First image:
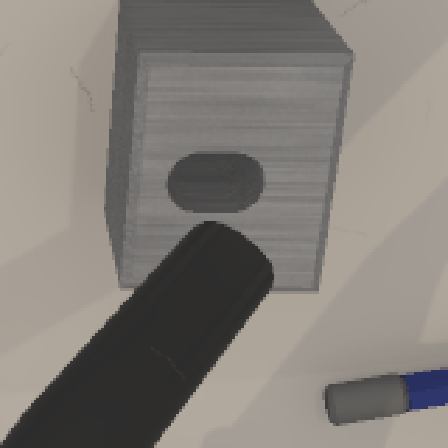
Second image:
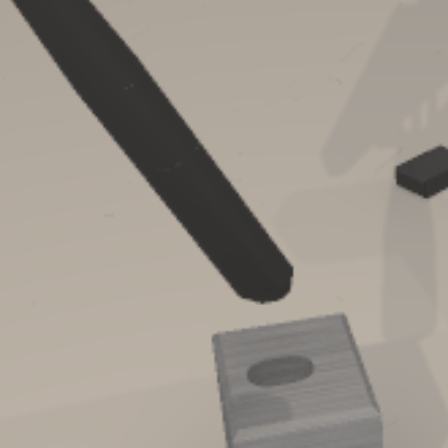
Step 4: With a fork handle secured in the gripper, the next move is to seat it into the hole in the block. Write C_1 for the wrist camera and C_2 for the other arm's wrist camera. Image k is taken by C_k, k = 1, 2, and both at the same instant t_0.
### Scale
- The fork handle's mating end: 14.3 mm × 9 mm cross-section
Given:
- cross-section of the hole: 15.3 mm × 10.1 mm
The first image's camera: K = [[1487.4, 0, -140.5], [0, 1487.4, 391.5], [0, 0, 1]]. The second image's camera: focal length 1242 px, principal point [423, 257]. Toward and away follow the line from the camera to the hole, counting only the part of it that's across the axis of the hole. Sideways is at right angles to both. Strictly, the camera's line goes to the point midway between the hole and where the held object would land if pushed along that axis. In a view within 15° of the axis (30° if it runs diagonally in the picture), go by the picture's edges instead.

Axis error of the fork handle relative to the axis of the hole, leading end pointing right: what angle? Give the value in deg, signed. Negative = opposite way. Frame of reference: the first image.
24
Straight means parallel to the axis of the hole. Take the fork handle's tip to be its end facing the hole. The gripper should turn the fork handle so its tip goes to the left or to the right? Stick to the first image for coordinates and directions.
So the tip goes to the left.
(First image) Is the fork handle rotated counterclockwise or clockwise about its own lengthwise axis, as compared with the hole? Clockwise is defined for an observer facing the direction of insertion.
Clockwise
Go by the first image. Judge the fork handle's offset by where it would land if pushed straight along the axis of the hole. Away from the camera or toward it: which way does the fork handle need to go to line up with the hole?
toward
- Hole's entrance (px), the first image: [215, 183]
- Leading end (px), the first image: [237, 251]
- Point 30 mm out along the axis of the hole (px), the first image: [245, 258]
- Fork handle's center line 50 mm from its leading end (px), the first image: [108, 408]
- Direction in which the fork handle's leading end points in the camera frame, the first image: [0.50, -0.45, 0.74]
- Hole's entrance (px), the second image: [280, 371]
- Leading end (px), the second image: [274, 292]
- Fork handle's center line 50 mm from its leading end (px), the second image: [140, 119]
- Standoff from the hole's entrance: 22.5 mm
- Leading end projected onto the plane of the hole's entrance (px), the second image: [282, 376]
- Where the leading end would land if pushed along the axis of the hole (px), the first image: [215, 195]
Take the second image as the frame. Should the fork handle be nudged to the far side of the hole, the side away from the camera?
Yes
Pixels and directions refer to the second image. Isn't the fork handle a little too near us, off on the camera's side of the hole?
Yes
